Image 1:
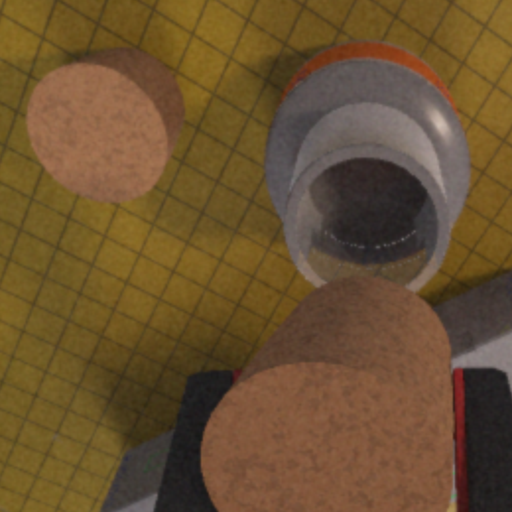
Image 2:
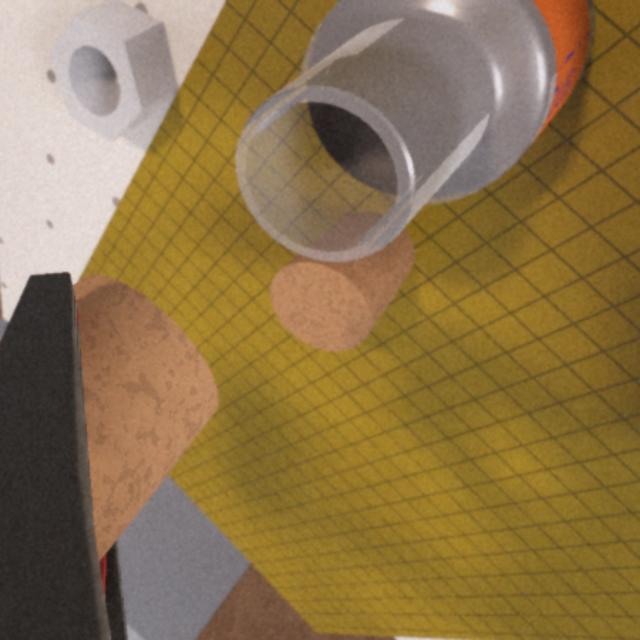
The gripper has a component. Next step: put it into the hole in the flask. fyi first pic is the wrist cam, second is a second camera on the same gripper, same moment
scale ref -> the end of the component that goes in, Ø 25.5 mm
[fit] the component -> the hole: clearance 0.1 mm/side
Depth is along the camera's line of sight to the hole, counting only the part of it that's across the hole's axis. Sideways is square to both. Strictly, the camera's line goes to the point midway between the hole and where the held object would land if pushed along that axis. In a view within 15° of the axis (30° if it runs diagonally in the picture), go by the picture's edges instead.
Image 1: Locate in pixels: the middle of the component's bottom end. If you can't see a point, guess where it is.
[367, 357]
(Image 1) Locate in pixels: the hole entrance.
[367, 230]
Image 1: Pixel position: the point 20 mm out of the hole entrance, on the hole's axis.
[367, 273]
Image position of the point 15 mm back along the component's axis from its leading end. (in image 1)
[349, 410]
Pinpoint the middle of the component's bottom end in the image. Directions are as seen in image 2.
[142, 349]
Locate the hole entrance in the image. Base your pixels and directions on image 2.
[315, 181]
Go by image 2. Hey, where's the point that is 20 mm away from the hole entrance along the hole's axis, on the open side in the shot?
[246, 243]
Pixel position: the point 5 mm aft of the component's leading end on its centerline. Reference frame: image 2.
[115, 375]
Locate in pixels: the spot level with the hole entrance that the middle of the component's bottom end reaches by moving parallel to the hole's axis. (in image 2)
[323, 183]
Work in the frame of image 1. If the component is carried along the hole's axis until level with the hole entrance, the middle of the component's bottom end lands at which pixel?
[368, 237]
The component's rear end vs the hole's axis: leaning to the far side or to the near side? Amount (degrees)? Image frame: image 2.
8 degrees to the far side
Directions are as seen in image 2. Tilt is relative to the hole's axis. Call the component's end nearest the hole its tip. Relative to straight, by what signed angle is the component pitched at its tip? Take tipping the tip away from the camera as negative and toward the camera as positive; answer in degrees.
+8°
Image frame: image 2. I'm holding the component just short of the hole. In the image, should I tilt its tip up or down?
Down
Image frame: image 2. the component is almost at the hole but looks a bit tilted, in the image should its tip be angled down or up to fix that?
its tip should be angled down.
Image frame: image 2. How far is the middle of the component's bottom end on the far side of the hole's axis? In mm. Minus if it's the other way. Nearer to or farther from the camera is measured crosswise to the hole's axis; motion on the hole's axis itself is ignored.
-1
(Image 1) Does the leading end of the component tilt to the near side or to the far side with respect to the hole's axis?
far side
